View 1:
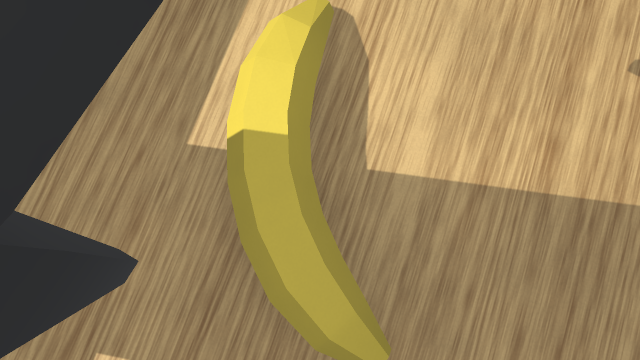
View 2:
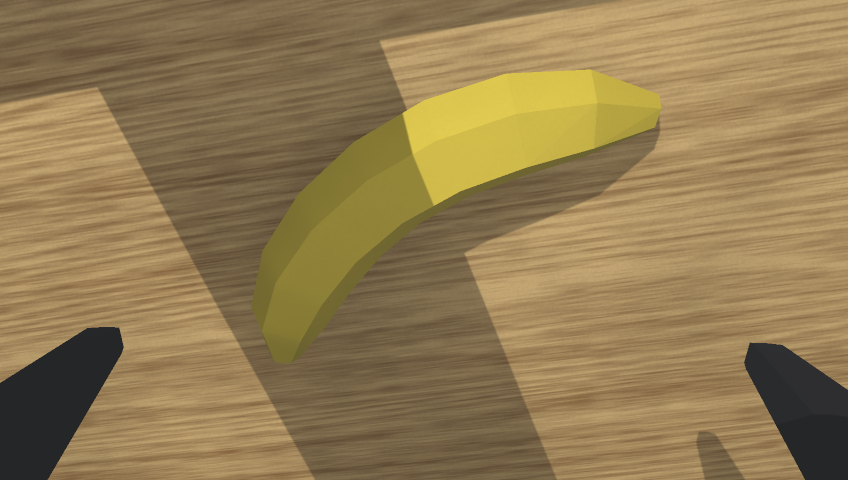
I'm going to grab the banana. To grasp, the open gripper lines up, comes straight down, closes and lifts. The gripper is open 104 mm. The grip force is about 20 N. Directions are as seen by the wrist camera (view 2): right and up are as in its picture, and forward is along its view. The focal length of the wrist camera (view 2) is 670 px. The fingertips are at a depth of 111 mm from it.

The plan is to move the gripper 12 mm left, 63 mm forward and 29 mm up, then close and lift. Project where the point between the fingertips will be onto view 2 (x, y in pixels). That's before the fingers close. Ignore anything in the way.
(383, 193)

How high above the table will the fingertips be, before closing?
17 mm

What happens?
It slips out of the fingers as they lift.

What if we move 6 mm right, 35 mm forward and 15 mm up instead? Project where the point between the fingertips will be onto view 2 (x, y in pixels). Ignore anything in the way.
(457, 252)

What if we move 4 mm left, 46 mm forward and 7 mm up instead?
(411, 283)

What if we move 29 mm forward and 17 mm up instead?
(430, 241)
